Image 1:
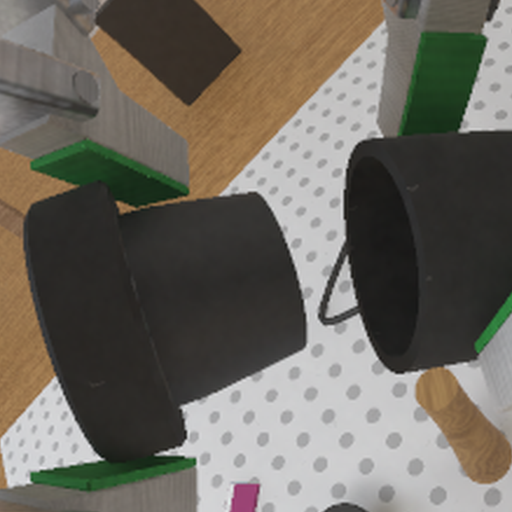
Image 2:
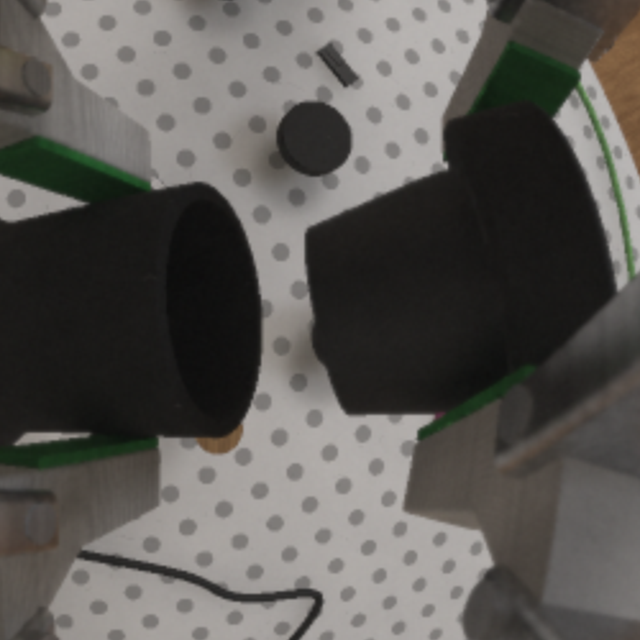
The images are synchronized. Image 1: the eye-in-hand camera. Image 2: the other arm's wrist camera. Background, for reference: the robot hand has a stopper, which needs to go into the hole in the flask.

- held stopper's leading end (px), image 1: (277, 271)
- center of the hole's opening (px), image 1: (378, 257)
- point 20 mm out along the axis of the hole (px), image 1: (253, 275)
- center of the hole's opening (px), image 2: (219, 309)
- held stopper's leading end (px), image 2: (333, 320)
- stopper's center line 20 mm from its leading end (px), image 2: (475, 288)
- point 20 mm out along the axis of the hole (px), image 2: (358, 297)
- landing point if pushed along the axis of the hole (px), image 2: (229, 327)
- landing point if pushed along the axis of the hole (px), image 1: (370, 257)
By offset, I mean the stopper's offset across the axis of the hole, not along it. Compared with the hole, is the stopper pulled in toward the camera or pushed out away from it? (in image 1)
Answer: Pushed out
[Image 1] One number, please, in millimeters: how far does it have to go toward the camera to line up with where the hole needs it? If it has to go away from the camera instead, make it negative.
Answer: +4.2 mm
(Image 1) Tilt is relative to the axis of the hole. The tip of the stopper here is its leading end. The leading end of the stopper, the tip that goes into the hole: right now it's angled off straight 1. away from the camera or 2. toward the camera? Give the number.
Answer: 1
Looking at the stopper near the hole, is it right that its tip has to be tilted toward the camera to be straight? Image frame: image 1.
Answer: Yes
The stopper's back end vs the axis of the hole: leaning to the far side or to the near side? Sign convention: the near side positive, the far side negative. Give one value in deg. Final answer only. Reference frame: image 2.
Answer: -3
